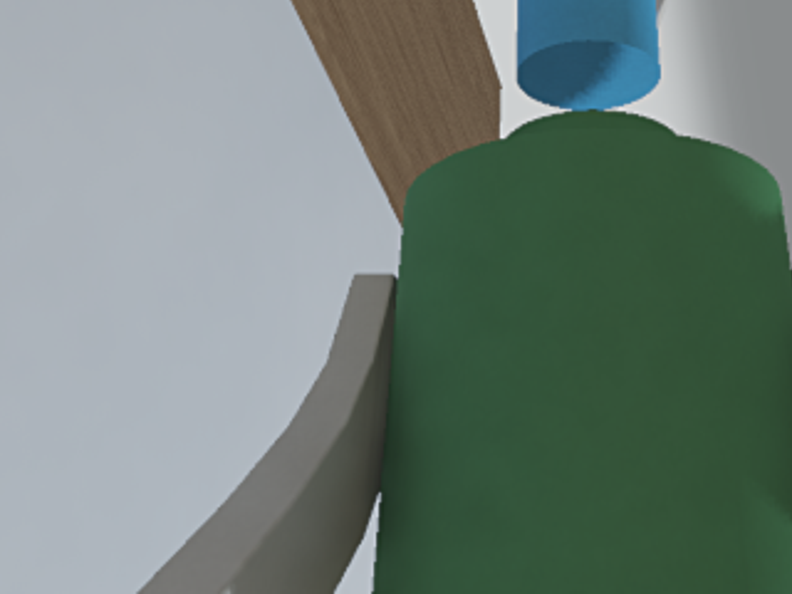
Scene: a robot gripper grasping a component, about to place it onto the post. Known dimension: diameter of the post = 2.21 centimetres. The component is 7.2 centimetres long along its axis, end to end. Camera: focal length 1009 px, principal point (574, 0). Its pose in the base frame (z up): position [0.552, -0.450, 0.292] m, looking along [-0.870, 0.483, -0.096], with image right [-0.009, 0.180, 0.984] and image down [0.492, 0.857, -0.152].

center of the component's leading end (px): (591, 150)
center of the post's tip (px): (588, 77)
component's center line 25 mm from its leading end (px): (595, 319)
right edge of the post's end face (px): (660, 75)
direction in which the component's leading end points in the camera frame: [-0.01, -0.84, 0.55]
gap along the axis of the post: 11 mm
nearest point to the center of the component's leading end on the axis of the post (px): (589, 140)
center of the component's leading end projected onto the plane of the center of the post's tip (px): (589, 87)

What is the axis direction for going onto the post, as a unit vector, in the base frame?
[-0.89, -0.45, 0.06]

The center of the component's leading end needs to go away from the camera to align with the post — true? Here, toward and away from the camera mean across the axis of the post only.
no

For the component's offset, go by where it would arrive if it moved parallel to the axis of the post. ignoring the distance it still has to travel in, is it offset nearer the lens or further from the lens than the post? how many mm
further from the lens, 3 mm

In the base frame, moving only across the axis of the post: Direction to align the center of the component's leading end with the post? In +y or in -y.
-y
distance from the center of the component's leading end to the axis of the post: 3 mm
